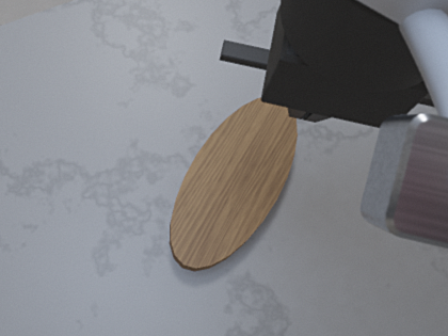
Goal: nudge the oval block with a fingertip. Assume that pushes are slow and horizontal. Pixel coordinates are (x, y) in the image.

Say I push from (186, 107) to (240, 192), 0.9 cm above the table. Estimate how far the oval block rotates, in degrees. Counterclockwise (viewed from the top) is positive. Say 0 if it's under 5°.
0
